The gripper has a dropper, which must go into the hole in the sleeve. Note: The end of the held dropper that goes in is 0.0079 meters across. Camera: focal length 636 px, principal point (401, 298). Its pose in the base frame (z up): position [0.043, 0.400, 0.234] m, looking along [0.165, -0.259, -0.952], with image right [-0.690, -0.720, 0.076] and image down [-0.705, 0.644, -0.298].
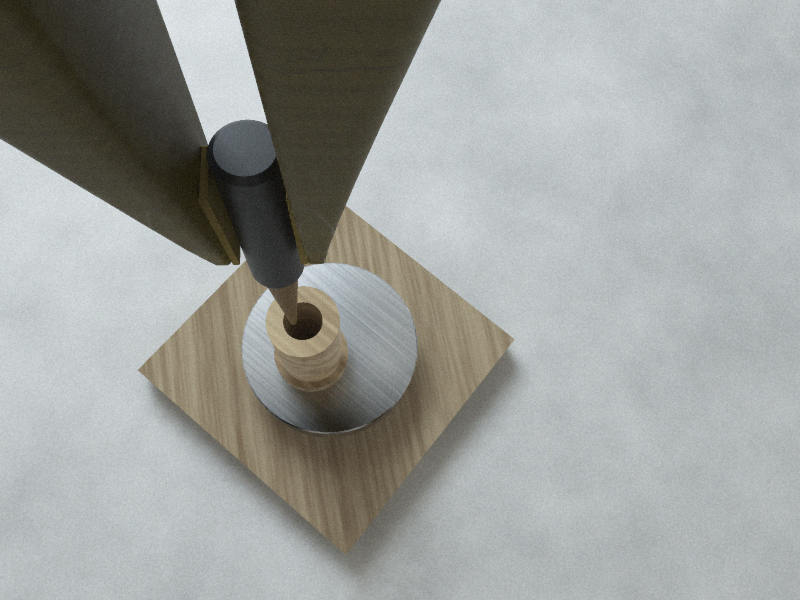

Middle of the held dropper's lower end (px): (293, 321)
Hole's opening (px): (302, 321)
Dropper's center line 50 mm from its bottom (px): (269, 235)
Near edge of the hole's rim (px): (308, 339)
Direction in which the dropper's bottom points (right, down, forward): [-0.08, 0.33, 0.94]

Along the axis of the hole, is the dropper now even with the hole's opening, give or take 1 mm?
No
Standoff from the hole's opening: 10.9 mm
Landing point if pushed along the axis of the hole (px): (297, 332)

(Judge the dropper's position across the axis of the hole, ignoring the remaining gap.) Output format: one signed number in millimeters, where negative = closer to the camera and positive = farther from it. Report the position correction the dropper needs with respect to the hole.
2.6

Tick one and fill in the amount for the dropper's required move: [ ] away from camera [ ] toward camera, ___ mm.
Away from camera, 2.6 mm

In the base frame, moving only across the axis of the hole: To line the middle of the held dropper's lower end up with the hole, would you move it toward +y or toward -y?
-y

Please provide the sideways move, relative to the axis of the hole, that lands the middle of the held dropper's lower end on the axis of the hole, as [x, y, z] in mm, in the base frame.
[1.3, -3.2, 0.0]

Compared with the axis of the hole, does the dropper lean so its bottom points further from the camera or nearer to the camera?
Nearer

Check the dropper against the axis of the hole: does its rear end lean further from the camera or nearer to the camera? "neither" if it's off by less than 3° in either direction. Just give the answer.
neither

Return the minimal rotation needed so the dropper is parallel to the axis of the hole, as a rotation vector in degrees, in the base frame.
[-1, -1, 0]

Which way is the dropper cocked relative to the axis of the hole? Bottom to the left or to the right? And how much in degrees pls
Left, 1°
